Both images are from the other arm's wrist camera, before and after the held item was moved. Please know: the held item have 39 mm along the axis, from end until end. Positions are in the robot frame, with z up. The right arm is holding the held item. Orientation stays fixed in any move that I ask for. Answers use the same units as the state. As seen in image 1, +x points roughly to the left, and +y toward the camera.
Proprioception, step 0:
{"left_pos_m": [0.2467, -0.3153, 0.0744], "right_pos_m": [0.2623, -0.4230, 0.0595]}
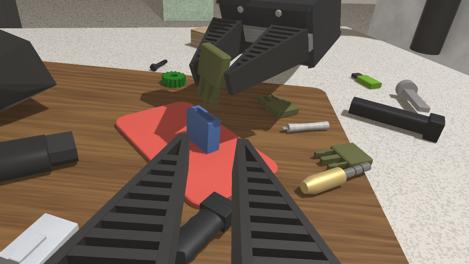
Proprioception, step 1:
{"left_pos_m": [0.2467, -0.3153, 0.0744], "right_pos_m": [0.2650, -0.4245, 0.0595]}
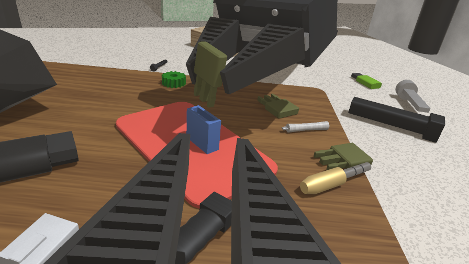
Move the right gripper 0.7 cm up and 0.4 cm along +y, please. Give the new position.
[0.2650, -0.4205, 0.0665]
